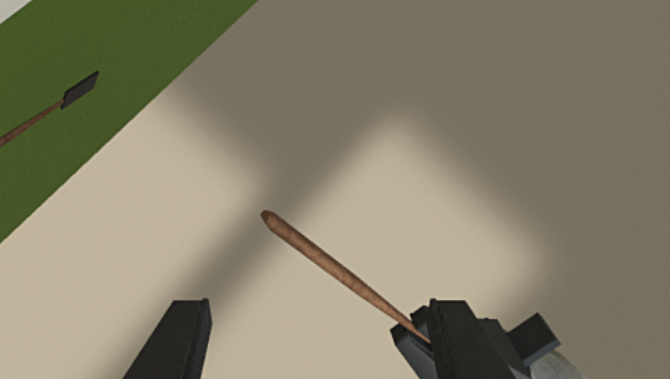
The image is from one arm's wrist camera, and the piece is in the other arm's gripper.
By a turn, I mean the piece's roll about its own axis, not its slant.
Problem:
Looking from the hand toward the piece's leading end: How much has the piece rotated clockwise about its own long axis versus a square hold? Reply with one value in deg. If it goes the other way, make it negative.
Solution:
15
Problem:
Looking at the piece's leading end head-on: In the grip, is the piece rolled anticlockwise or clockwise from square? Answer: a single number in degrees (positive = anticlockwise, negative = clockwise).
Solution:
15
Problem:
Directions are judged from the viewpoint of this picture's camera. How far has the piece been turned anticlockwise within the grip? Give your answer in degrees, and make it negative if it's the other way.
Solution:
15
